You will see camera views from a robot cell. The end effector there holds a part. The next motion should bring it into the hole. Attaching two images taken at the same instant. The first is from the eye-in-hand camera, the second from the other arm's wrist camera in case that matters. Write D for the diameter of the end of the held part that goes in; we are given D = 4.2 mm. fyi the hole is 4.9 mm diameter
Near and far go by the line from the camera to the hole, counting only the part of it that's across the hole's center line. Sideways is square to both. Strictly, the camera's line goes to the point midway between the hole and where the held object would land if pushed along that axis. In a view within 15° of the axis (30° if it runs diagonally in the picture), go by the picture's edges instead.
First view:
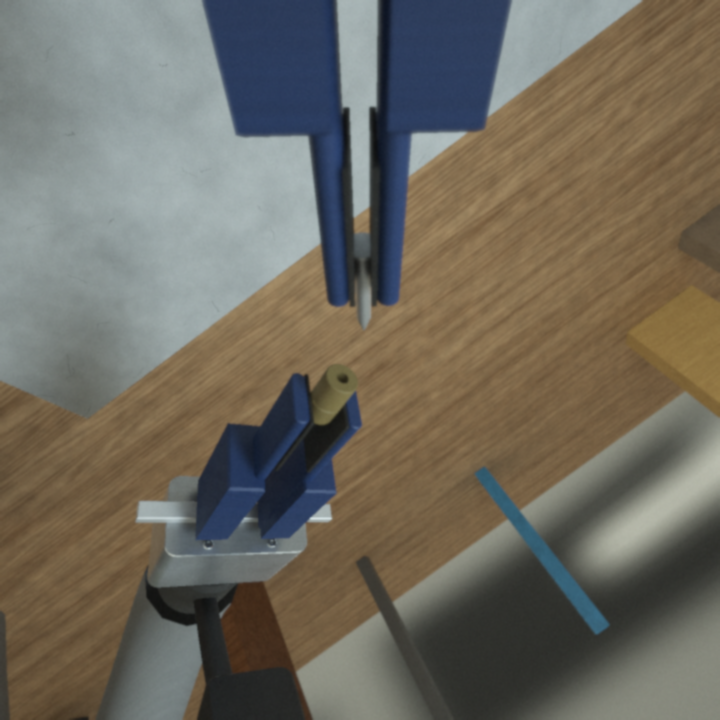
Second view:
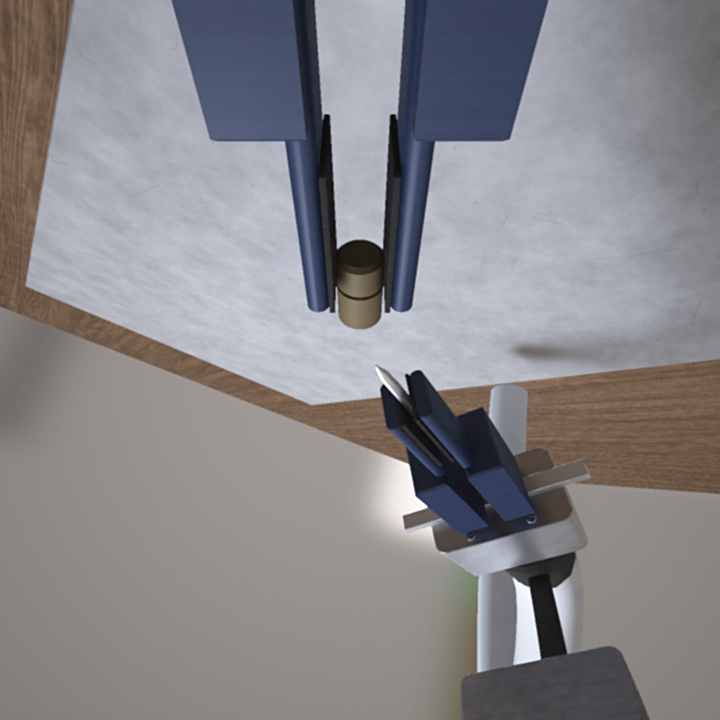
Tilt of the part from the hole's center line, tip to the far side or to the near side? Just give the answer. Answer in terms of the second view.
Far side

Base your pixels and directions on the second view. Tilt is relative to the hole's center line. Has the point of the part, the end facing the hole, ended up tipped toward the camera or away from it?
Away from it

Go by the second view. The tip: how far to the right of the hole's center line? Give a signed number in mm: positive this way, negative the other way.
5.5

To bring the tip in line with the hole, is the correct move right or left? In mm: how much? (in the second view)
5.5 mm left
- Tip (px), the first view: (363,329)
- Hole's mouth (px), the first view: (342,377)
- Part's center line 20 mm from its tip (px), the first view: (362,286)
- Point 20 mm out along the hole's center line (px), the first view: (368,344)
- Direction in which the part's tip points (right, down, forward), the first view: [0.02, 0.55, 0.84]
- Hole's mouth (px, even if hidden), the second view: (359,313)
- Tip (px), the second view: (375,365)
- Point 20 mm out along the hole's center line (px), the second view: (359,351)
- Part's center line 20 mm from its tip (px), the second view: (399,393)
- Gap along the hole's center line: 27.1 mm
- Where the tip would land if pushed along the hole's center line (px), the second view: (378,315)
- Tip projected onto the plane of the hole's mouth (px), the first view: (329,377)

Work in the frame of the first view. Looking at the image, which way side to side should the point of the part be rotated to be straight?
Left

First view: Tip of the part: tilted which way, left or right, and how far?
21° to the right

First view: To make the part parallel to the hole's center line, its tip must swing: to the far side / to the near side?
Near side

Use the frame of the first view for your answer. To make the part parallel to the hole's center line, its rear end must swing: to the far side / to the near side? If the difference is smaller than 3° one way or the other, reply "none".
Far side

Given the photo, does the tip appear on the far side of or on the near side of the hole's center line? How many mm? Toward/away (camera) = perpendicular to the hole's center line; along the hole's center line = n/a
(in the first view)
3.9 mm to the near side

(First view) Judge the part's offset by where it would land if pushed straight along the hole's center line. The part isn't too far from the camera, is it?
No, it isn't.
